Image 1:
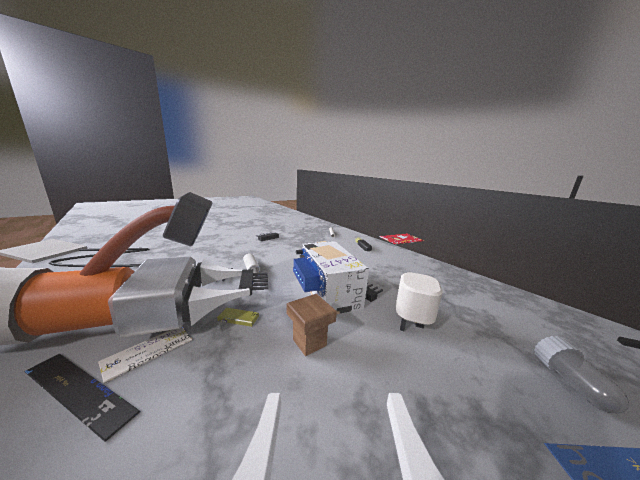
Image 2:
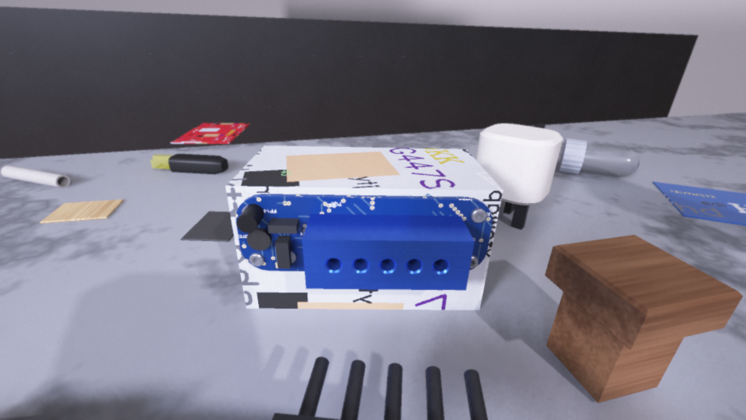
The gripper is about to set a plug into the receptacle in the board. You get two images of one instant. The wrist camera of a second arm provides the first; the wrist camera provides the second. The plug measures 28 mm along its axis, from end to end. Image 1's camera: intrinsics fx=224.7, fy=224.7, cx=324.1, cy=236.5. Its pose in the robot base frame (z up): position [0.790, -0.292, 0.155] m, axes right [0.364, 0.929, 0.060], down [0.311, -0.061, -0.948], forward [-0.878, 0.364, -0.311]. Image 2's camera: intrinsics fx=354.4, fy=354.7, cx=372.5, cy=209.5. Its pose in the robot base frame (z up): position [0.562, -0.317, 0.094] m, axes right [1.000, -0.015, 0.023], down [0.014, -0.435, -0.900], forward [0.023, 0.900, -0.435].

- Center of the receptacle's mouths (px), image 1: [298, 274]
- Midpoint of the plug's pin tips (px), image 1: [267, 280]
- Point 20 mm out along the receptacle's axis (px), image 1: [280, 276]
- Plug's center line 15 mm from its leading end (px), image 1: [253, 281]
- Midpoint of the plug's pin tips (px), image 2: [395, 368]
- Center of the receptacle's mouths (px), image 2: [387, 266]
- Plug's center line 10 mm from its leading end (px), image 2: [392, 411]
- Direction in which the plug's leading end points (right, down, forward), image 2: [0.10, -0.41, 0.91]
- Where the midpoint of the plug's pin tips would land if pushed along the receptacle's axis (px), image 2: [387, 273]
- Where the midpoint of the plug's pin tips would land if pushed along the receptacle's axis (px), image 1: [298, 276]
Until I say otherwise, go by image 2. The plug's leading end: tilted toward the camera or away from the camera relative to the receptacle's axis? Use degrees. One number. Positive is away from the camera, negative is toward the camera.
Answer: 2
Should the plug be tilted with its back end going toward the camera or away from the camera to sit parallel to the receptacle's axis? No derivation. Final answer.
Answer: Away
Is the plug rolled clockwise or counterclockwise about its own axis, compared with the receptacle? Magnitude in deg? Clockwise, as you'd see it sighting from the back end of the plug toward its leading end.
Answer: 1 deg counterclockwise
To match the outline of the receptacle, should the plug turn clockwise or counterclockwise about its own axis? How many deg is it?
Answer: 1 deg clockwise
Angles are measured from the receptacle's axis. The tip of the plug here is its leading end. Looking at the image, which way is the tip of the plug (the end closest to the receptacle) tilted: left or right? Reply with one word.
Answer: right
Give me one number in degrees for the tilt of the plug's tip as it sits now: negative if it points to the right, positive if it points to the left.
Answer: -7°
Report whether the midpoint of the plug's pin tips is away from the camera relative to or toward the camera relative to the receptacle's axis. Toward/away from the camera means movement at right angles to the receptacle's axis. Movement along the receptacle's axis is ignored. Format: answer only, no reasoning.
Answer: Away
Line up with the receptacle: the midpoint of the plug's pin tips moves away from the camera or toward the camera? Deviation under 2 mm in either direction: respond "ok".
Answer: Toward
